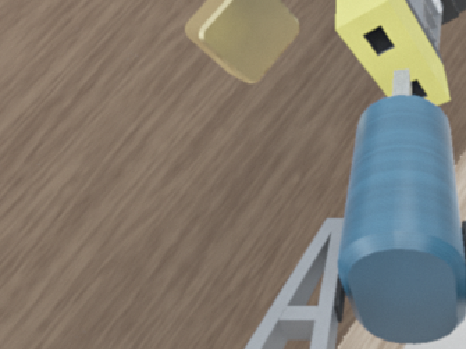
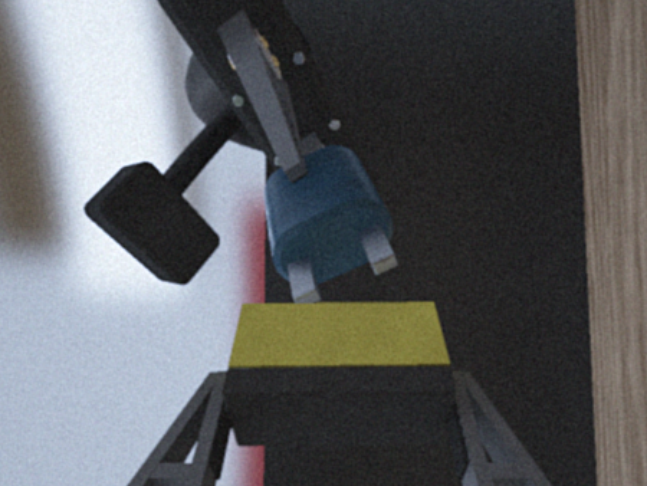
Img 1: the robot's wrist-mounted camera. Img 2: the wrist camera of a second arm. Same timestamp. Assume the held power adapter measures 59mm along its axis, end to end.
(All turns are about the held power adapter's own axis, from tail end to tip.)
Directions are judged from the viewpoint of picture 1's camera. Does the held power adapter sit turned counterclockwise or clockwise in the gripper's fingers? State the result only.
Counterclockwise

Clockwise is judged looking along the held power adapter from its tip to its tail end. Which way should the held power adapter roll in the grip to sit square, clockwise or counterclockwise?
Counterclockwise

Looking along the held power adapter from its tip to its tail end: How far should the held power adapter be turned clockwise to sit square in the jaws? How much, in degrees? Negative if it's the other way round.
-6.6

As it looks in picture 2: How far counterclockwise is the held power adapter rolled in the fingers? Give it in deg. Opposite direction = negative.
-6.6
